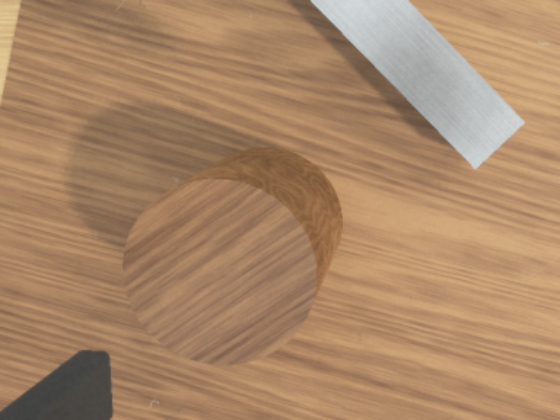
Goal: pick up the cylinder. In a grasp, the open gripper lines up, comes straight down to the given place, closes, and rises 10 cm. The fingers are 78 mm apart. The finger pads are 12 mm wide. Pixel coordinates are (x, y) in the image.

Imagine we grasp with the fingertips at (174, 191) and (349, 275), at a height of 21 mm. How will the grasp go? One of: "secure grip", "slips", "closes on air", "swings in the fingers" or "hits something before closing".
secure grip
